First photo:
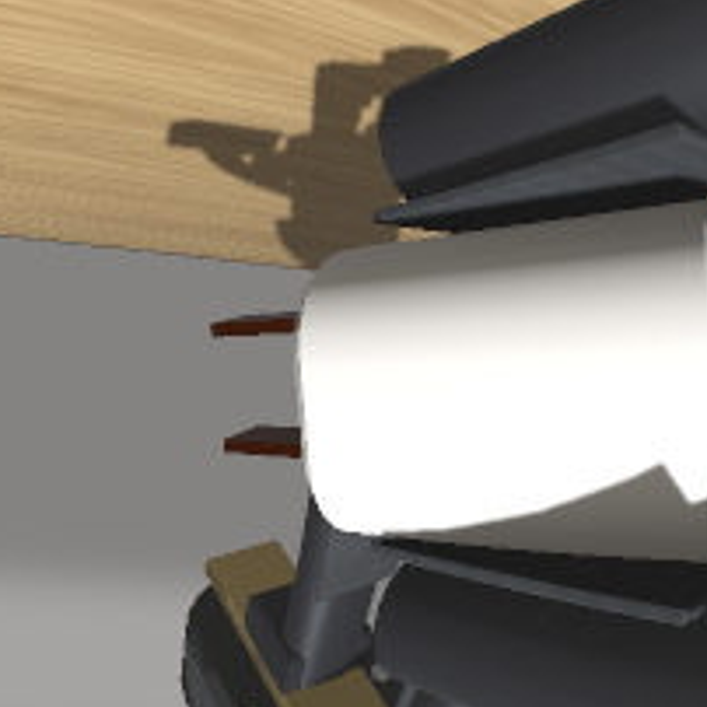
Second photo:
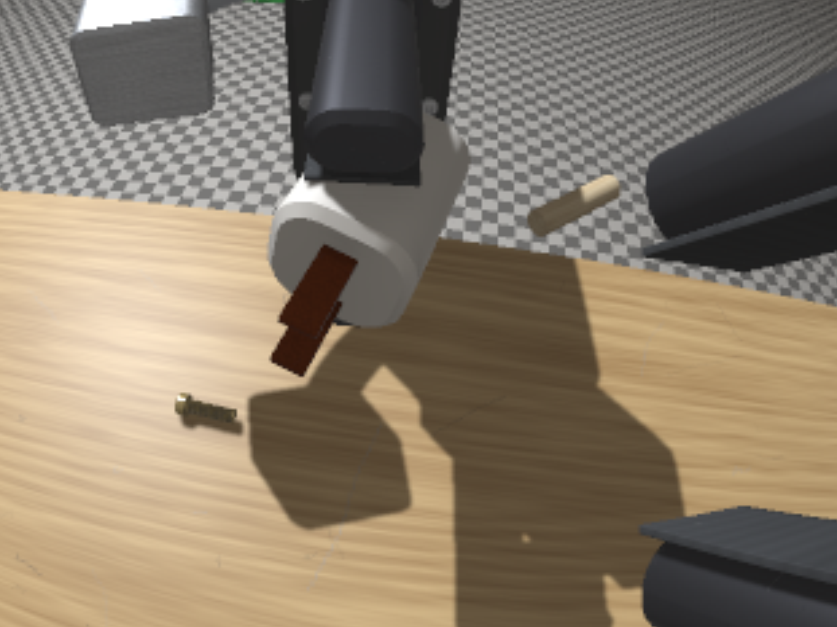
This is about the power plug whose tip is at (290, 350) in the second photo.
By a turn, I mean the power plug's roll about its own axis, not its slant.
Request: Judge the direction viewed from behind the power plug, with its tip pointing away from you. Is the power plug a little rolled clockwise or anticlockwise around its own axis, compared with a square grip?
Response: Anticlockwise

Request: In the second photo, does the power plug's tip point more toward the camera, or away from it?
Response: Toward

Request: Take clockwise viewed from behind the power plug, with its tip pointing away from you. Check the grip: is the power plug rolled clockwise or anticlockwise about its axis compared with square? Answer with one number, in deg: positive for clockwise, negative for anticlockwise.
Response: -12
